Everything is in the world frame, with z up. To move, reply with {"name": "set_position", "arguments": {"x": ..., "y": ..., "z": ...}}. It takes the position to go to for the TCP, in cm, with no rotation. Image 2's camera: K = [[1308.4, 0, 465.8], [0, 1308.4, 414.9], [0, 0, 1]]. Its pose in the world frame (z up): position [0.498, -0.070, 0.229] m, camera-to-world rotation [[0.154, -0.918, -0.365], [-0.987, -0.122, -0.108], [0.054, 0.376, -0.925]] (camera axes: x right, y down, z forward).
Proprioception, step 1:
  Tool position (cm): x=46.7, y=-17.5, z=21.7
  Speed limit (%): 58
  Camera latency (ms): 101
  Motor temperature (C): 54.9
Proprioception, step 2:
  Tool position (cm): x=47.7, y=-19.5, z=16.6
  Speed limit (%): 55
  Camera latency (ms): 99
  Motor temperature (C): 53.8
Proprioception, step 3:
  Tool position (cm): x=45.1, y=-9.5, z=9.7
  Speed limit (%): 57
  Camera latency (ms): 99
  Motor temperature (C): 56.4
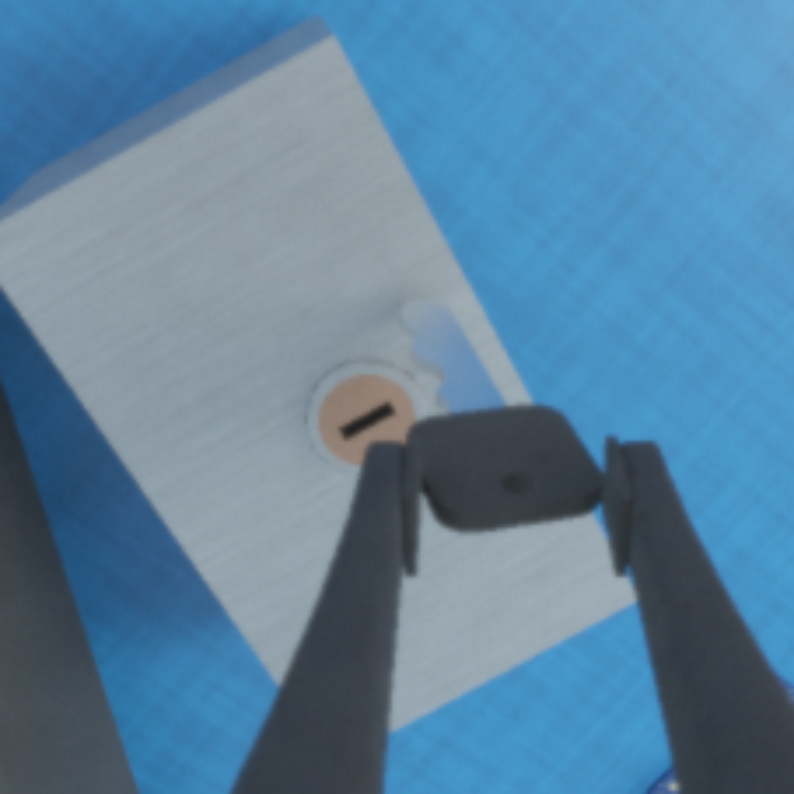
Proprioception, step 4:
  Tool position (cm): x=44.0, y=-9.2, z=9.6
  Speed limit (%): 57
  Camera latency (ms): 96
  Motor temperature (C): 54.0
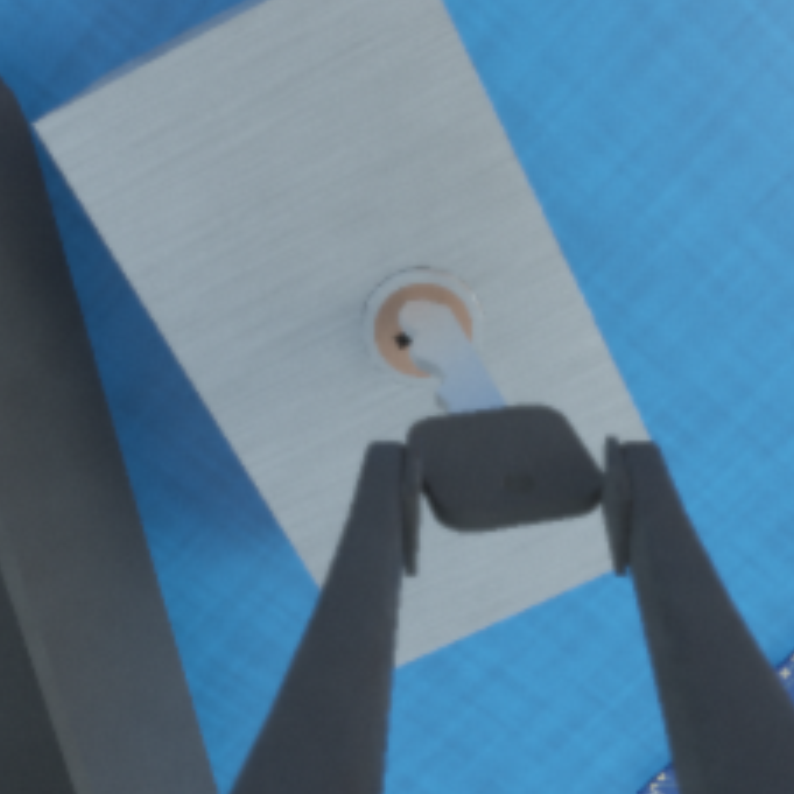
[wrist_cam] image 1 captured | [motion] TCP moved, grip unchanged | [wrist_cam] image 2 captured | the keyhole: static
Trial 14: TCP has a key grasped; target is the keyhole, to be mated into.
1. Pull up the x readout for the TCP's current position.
44.0
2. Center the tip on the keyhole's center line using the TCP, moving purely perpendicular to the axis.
{"name": "set_position", "arguments": {"x": 43.6, "y": -9.4, "z": 9.6}}
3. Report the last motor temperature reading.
54.0 C
